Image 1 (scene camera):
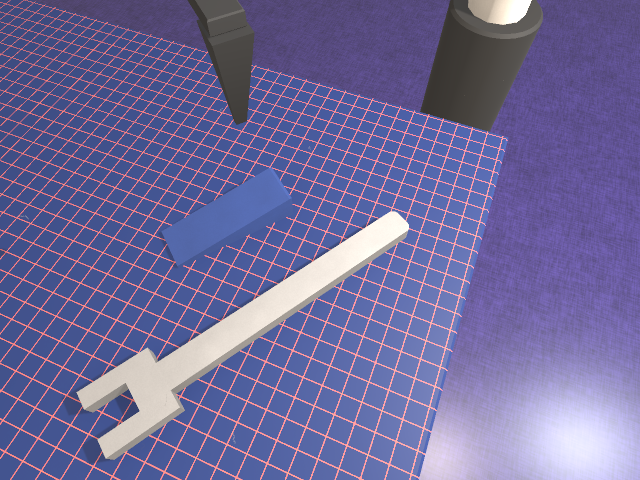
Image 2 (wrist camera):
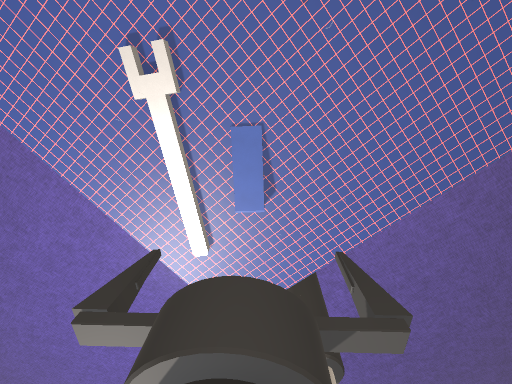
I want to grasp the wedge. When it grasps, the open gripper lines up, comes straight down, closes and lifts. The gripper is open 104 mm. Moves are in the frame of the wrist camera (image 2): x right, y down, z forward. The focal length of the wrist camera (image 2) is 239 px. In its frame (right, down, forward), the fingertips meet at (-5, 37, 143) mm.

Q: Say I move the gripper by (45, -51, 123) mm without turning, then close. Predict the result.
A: A finger hits the wedge on the way in.

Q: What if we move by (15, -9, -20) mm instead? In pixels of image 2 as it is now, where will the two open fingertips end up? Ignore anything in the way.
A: (174, 245) and (376, 247)

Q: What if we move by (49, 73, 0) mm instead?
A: (241, 373) and (417, 378)
